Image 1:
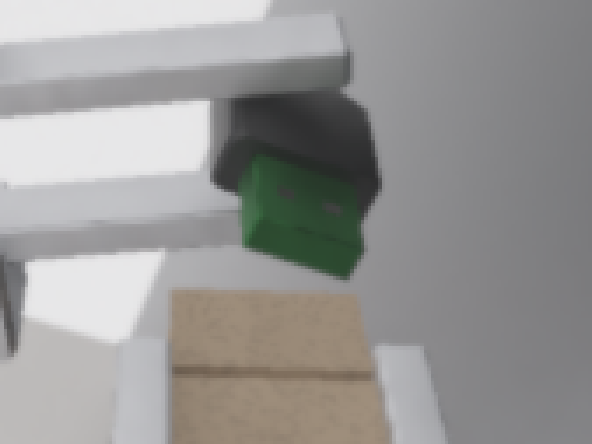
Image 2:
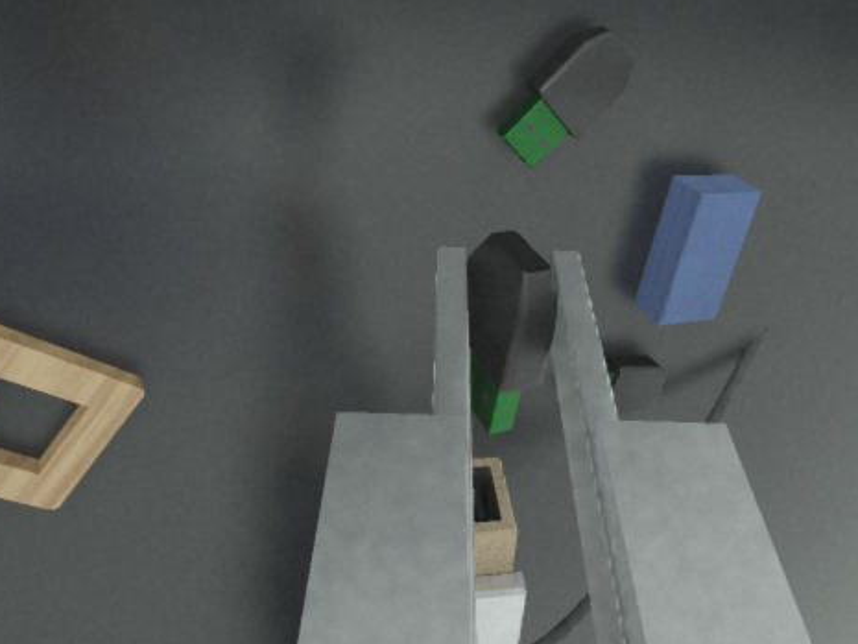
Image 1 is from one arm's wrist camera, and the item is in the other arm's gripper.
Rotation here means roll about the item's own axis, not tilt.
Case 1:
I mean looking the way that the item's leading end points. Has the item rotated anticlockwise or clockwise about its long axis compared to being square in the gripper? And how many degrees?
27° anticlockwise
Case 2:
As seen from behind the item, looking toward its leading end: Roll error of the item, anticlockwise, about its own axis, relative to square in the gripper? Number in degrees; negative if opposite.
27
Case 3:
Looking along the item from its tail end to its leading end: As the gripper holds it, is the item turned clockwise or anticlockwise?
anticlockwise
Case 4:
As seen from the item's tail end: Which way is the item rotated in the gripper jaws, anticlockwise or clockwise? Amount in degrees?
27° anticlockwise
